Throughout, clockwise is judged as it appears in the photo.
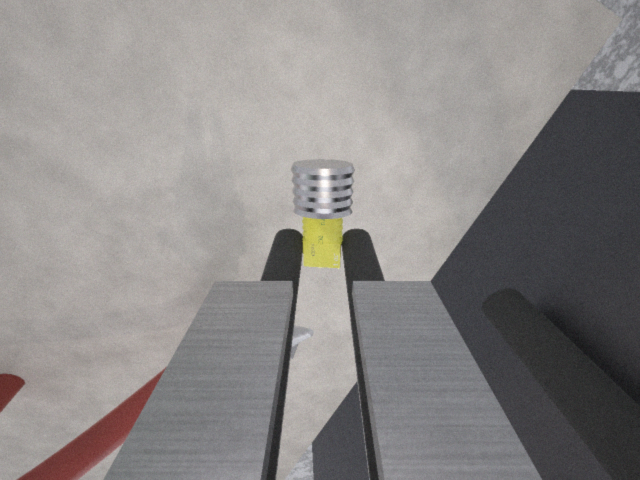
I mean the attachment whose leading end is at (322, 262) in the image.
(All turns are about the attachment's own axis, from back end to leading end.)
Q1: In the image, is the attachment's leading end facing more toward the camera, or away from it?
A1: away
